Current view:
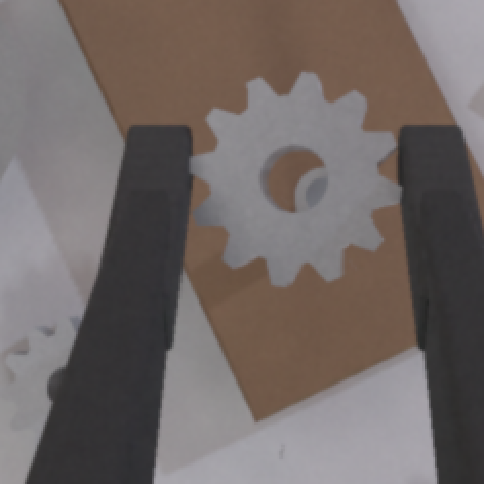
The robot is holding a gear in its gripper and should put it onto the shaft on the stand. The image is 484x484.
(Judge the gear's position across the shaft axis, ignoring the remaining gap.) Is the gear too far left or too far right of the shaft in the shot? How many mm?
Left, 3.3 mm

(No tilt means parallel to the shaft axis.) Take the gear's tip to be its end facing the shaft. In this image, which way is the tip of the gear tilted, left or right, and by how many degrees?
Right, 4 degrees

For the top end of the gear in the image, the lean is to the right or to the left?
left

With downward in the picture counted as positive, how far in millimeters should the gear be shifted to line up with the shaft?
+1.3 mm

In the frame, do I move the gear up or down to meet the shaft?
down

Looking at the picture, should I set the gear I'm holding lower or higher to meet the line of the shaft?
lower
